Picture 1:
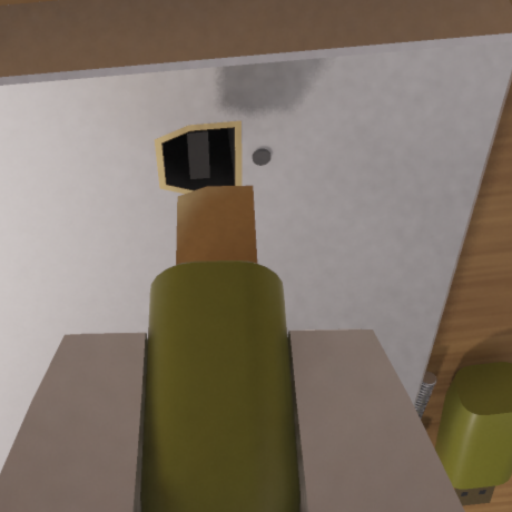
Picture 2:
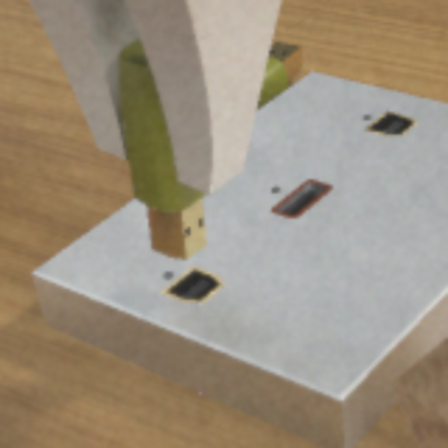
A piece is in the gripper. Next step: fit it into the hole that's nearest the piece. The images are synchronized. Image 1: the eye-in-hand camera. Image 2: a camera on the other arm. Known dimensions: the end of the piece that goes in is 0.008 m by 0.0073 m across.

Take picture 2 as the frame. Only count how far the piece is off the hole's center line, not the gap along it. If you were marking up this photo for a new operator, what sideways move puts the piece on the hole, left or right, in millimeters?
Right, 1.3 mm
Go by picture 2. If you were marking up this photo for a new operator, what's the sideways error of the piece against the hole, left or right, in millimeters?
Left, 1.3 mm
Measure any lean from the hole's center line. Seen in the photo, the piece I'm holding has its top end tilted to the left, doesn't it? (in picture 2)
No
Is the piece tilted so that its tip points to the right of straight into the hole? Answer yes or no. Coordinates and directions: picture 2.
no
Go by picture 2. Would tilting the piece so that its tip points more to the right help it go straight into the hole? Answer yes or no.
yes
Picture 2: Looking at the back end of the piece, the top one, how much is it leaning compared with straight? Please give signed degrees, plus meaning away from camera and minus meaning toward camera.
-2.7°
